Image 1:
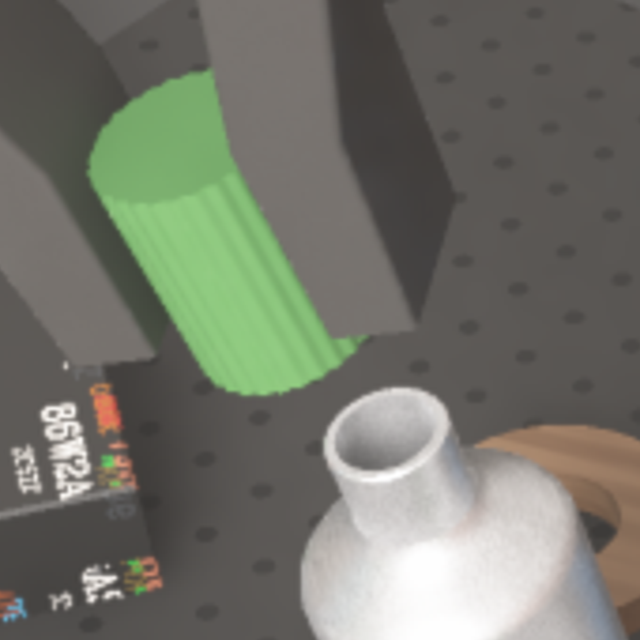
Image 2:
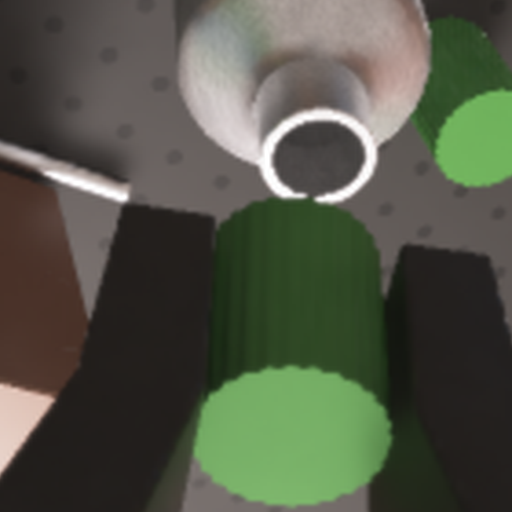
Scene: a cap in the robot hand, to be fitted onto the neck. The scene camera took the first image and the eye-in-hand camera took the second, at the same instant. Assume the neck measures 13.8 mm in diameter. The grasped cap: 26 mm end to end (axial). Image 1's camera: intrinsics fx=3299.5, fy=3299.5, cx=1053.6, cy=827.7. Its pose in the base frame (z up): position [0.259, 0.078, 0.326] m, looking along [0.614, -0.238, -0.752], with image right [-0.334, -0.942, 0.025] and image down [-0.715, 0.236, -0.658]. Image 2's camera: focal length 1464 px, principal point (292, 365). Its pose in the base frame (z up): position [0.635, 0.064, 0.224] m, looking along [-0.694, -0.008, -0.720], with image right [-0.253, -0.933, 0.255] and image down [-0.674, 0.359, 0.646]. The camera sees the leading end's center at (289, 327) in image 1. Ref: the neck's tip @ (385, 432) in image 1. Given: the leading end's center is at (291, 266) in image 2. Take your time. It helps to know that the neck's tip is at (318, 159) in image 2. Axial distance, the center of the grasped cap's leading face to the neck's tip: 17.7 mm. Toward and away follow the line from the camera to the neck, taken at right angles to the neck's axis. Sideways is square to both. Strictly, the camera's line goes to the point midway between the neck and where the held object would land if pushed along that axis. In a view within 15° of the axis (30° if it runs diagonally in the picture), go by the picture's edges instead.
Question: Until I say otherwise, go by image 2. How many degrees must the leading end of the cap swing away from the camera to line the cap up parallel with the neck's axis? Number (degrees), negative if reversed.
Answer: -2
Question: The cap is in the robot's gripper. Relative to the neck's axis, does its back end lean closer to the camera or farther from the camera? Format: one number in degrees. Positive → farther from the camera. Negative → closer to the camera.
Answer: -2
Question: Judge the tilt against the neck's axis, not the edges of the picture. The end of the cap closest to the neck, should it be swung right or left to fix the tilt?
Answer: It should be swung left.
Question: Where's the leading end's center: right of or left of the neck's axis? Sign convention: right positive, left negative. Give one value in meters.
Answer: -0.005
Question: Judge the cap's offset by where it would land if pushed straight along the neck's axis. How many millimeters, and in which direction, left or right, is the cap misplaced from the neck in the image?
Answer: 5 mm, left
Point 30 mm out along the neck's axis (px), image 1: (293, 224)
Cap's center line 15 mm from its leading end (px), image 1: (228, 219)
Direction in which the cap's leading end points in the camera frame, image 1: [0.23, 0.60, 0.76]
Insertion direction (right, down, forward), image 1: [0.15, 0.60, 0.78]
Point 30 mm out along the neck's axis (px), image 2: (345, 335)
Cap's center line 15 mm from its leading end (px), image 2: (291, 361)
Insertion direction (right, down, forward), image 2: [-0.08, -0.70, 0.71]
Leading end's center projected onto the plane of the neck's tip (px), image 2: (279, 168)
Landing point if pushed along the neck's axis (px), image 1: (343, 446)
